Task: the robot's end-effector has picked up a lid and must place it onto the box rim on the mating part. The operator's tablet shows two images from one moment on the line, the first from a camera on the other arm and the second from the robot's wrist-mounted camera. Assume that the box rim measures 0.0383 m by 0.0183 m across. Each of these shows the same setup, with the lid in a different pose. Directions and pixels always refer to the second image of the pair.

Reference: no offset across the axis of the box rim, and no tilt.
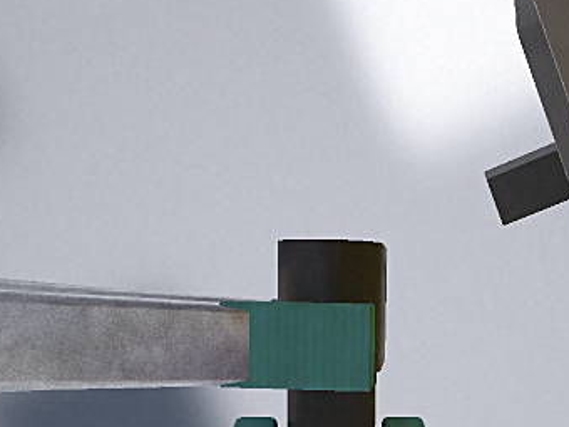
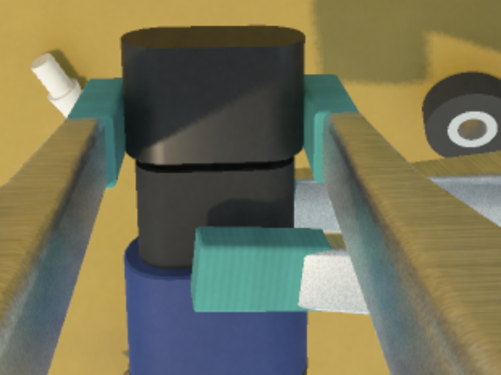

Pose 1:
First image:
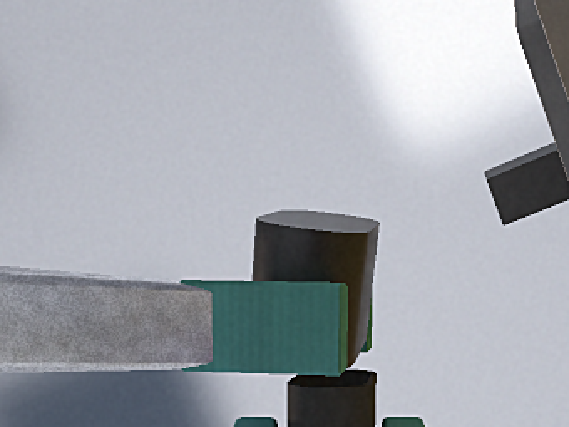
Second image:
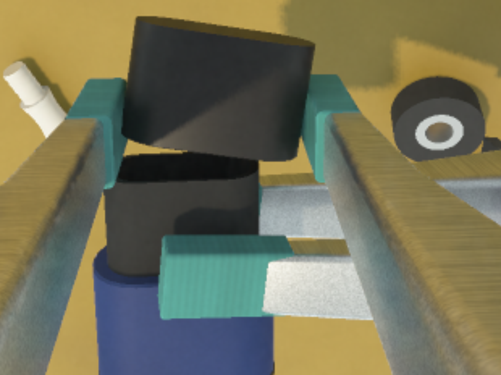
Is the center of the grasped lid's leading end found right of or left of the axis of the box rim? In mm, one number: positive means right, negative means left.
+7

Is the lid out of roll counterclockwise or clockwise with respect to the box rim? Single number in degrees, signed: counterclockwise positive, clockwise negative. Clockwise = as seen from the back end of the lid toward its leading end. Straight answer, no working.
-2

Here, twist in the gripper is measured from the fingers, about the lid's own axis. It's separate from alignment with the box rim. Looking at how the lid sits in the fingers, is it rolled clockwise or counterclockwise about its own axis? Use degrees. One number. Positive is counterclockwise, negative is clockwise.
+1

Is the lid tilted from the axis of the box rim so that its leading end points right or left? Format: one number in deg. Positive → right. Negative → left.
-9

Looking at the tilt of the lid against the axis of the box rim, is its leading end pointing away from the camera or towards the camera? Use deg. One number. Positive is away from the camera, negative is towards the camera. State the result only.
-6
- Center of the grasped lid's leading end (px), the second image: (209, 142)
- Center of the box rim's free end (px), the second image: (181, 166)
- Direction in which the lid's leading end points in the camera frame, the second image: [-0.15, 0.98, 0.12]

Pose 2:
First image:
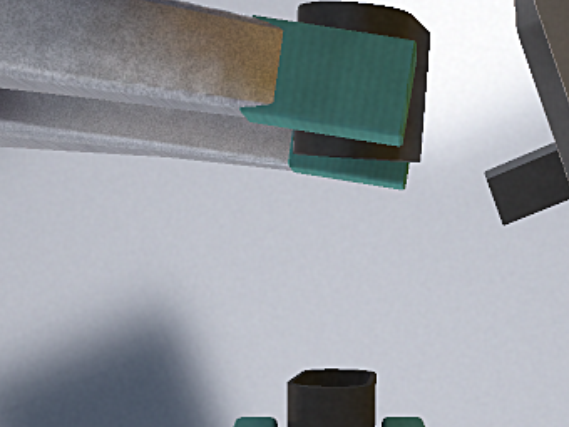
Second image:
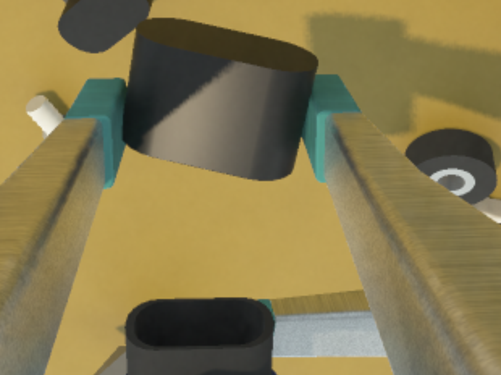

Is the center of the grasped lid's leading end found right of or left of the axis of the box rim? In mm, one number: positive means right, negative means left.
+2

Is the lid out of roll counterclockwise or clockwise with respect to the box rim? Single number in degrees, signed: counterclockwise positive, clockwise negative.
-10

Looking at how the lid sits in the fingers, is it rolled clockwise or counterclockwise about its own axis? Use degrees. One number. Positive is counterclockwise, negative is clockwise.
-10

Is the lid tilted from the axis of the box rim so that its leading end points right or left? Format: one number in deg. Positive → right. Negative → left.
-10

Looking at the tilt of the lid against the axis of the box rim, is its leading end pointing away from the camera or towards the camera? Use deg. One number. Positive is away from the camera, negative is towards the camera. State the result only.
-3
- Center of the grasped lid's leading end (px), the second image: (208, 148)
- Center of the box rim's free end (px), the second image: (199, 322)
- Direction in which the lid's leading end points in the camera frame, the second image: [-0.19, 0.93, 0.31]

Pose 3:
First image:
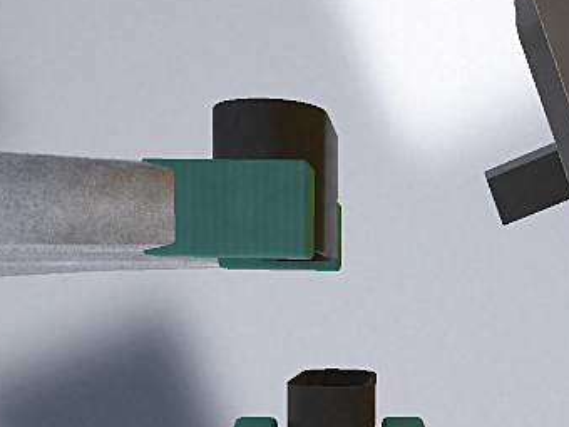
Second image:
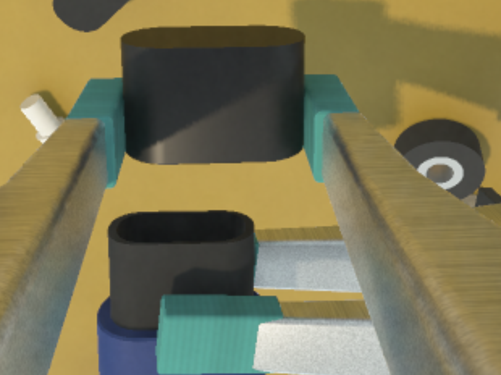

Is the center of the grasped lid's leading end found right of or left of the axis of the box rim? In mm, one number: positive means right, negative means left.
+9

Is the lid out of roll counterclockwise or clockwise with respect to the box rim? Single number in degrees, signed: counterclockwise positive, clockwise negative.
0

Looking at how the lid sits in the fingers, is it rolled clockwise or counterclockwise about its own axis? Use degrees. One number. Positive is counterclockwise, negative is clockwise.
0

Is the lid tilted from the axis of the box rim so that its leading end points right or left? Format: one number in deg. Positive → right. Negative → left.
+1

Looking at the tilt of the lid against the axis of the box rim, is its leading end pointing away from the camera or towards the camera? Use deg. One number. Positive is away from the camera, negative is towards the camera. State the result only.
0
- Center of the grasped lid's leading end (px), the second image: (215, 145)
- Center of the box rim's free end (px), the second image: (181, 226)
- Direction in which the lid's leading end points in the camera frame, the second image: [0.00, 0.97, 0.24]
